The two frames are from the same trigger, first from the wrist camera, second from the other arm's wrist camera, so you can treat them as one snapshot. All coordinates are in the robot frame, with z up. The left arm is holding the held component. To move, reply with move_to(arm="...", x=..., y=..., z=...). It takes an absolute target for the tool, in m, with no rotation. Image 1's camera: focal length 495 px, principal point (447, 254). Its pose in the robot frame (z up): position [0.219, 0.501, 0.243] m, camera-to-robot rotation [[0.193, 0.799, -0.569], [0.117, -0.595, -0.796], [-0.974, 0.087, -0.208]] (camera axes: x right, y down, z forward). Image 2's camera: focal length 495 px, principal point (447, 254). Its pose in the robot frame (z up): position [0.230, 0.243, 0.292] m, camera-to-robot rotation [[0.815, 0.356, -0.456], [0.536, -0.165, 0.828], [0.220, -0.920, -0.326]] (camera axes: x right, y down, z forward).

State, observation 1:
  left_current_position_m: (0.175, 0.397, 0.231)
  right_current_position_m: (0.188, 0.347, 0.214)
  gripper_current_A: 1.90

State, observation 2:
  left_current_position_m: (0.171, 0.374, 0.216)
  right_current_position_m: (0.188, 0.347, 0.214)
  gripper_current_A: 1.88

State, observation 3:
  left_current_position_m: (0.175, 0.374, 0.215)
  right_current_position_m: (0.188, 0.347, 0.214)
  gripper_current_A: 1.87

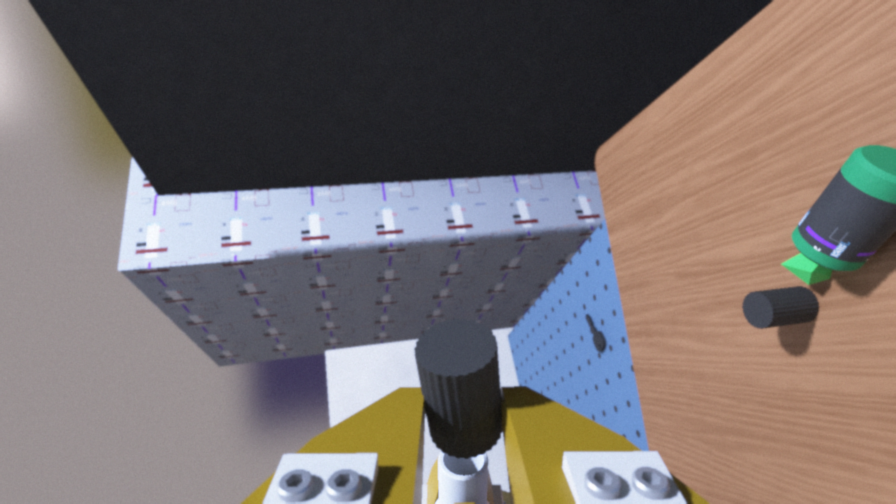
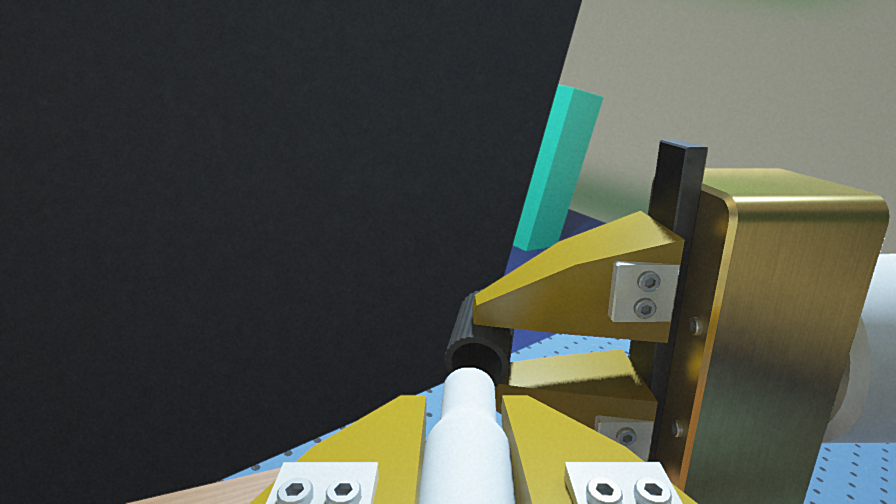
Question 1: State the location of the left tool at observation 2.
(0.171, 0.374, 0.216)
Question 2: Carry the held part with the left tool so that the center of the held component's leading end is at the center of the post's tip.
move_to(arm="left", x=0.180, y=0.361, z=0.215)
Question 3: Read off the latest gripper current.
1.87 A
